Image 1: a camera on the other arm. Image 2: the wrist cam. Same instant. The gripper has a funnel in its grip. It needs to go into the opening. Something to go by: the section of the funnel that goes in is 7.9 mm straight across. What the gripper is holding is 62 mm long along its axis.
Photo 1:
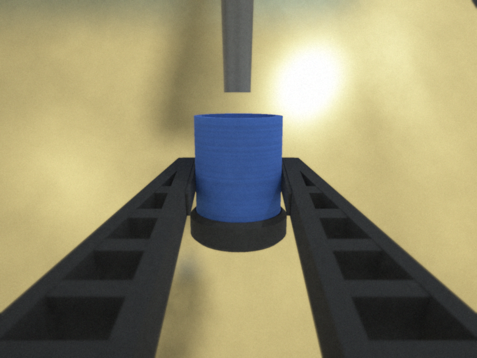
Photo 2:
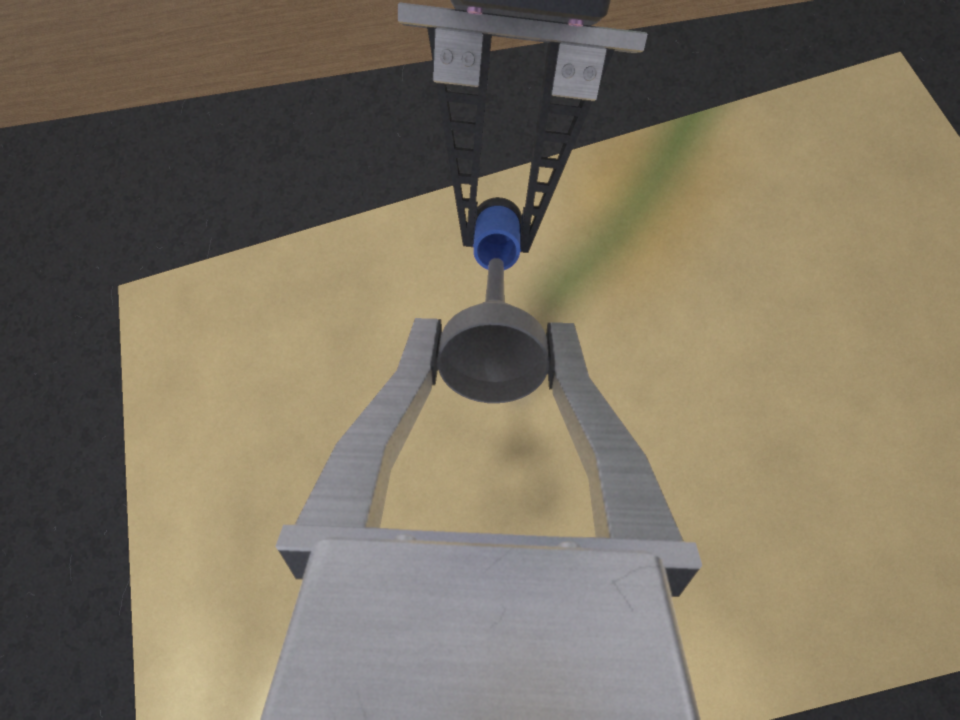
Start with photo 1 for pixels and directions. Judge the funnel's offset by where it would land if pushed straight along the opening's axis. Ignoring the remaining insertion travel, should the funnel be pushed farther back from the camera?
No.
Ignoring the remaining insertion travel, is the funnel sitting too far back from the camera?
Yes.
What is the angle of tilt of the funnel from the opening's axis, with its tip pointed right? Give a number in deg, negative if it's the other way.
0.0
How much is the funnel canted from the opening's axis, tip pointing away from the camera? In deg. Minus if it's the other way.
0.0
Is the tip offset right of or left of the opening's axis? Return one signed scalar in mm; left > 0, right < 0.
0.3
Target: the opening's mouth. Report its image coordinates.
[238, 115]
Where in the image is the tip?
[237, 92]
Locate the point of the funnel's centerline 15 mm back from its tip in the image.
[237, 23]
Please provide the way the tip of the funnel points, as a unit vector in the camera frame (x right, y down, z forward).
[0.00, 0.97, 0.22]
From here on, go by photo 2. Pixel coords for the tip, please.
[496, 264]
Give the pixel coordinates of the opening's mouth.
[496, 251]
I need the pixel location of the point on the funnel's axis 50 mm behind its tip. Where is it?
[493, 342]
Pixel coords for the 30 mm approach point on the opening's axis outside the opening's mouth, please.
[495, 292]
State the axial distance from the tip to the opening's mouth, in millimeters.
5.1 mm
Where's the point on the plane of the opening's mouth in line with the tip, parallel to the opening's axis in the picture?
[496, 258]
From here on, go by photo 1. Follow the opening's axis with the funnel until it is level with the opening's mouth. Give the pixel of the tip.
[237, 114]
